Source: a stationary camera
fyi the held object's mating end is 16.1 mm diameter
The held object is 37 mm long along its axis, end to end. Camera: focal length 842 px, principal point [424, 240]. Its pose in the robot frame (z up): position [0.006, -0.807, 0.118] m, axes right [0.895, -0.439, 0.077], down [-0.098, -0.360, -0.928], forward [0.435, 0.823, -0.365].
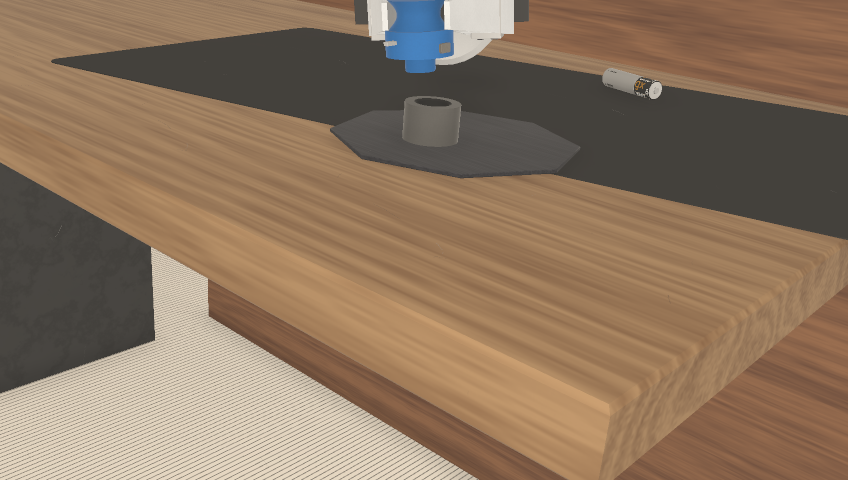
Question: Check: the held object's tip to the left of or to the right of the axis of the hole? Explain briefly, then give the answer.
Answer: Bottom at [420, 70], hole at [433, 102]
Gap along the axis ≈ 16.0 mm
Pushed straight in, it lands at [418, 100]
Its miss has a component of 14.8 px to the left
Scale that way ≈ 1.87 px/mm
Offset = 14.8 / 1.87 = 7.9 mm
Answer: Left
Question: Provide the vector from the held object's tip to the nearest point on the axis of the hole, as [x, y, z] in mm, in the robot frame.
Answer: [6.7, -4.3, 0.0]
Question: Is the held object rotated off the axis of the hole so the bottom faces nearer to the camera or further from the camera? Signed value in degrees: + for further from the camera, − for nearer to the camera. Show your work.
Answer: If it were straight, the held object would be seen about 80° from end-on
It's seen about 81° from end-on
Its top leans 81 - 80 = 1° further from the camera, so its bottom points nearer to the camera
Answer: -1
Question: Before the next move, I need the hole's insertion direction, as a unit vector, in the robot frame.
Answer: [0.00, 0.00, -1.00]
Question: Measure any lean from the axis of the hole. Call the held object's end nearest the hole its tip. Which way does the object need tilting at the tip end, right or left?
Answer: Left
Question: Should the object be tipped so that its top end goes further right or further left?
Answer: right
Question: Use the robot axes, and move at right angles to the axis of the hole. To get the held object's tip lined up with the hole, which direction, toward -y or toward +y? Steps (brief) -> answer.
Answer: Move to the right ≈ 7.9 mm, along [0.89, -0.46, 0.00]
Move further from the camera ≈ -0.7 mm, along [0.46, 0.89, 0.00]
y: 7.9 × -0.46 + -0.7 × 0.89 = -4.3 mm
Answer: -y
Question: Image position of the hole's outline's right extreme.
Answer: [450, 103]
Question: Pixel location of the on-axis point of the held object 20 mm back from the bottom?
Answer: [419, 31]
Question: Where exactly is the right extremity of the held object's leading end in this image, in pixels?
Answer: [435, 70]
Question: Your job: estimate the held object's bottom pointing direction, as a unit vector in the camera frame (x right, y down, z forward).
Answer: [0.04, 0.94, 0.34]
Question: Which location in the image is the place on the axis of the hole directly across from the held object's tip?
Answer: [435, 72]
